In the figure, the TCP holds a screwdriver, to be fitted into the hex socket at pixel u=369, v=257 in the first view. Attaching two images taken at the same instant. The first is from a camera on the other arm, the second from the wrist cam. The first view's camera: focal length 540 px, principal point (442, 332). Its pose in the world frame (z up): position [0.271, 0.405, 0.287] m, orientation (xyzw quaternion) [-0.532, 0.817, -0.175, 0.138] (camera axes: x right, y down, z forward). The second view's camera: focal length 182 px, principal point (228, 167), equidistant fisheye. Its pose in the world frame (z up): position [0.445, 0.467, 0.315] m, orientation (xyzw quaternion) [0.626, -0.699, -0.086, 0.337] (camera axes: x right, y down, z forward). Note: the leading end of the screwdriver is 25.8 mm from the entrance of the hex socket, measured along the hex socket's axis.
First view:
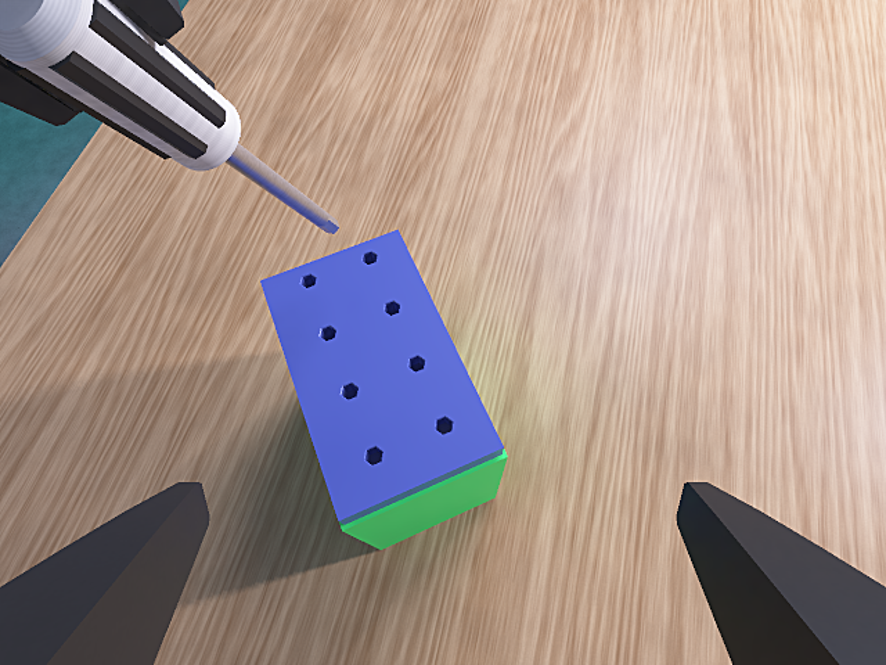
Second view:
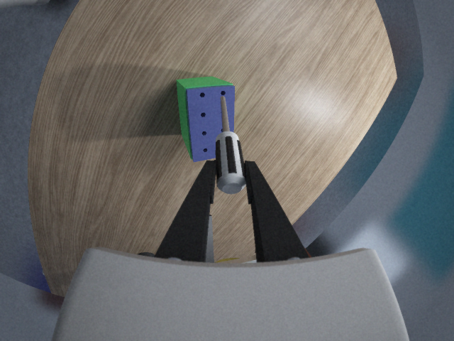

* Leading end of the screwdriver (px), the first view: (332, 227)
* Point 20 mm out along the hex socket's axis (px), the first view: (360, 227)
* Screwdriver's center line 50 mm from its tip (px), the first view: (258, 172)
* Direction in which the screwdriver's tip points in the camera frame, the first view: [0.20, 0.11, 0.97]
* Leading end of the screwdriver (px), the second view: (222, 97)
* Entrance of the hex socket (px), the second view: (223, 93)
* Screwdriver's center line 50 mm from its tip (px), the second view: (225, 123)
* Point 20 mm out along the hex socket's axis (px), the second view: (228, 96)
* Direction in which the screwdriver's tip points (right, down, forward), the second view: [-0.07, -0.75, 0.66]
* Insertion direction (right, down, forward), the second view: [-0.36, -0.54, 0.76]
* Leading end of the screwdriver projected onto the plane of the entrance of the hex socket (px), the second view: (215, 93)
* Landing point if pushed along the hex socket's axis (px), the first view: (346, 265)

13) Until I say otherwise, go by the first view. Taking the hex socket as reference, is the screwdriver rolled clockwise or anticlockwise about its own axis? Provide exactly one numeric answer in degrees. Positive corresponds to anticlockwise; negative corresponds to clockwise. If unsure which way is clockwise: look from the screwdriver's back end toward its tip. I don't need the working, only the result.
22

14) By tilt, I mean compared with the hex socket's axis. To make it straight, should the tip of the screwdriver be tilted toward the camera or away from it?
The tip should be tilted 15° toward the camera.

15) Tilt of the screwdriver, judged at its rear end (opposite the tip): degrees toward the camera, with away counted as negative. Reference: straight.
15°

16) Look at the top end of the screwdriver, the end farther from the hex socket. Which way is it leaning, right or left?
Left

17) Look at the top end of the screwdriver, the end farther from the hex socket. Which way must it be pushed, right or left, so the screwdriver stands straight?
Right

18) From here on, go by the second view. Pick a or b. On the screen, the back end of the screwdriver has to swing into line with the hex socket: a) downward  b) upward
b

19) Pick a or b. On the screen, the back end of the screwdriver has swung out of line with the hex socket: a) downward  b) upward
a
